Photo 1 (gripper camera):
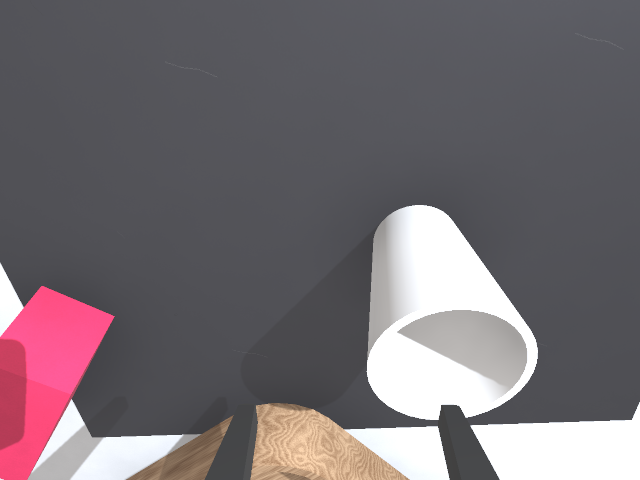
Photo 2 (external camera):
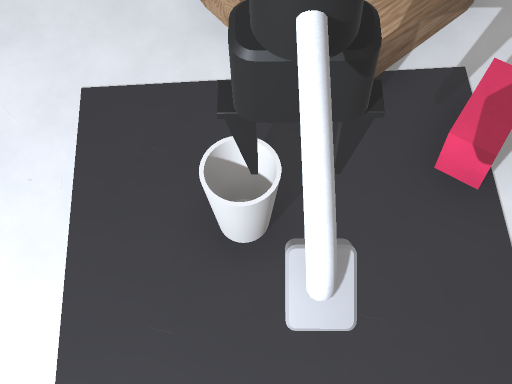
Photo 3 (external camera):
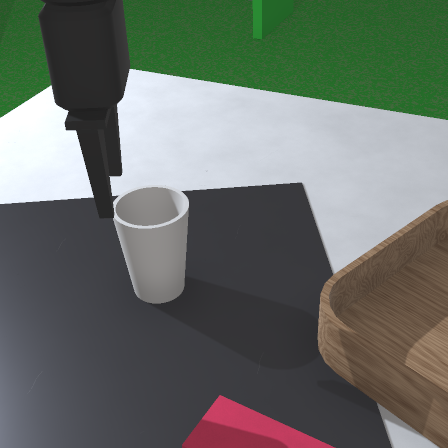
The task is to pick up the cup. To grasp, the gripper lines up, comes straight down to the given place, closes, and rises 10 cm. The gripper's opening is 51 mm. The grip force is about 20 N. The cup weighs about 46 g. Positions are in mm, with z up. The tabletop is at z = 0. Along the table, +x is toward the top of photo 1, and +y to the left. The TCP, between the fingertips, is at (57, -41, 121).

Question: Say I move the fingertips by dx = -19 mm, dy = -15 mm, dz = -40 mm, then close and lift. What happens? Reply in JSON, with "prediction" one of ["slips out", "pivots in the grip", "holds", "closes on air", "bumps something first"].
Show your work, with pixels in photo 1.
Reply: Open fingertips: (313, 355) and (450, 356)
Their height above the table: 81 mm
Way in: clear.
The fingers overlap it by 3 mm from their tips.
Width at the pads: 4 mm
Once gripped, the pads press on it head-on.
Weight: about 46 g
Center of mass: (429, 291), 29 mm horizontally from the middle of where it's gripped
The pads can hold that.
Answer: {"prediction": "holds"}

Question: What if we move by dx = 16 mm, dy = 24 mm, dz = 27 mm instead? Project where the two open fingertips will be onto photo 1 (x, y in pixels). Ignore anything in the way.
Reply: (121, 472) and (359, 473)

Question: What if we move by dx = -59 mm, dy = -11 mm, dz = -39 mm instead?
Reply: (304, 426) and (427, 427)

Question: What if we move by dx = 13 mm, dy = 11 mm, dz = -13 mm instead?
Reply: (221, 344) and (398, 344)
